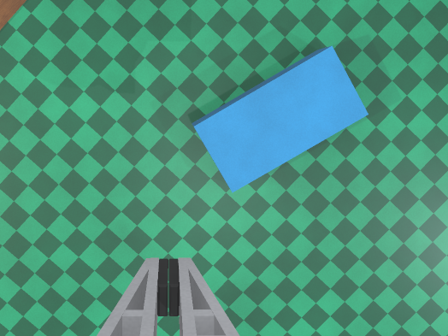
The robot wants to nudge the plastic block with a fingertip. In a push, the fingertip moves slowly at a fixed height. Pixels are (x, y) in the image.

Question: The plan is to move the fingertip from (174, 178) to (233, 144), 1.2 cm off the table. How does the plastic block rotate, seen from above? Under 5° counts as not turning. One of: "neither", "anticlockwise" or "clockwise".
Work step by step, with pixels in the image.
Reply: In the image, it goes mostly right.
The center of mass is at (276, 119).
The push's line passes through the center of mass.
Pushing right, through the center of mass, slides it with almost no turn.
Answer: neither
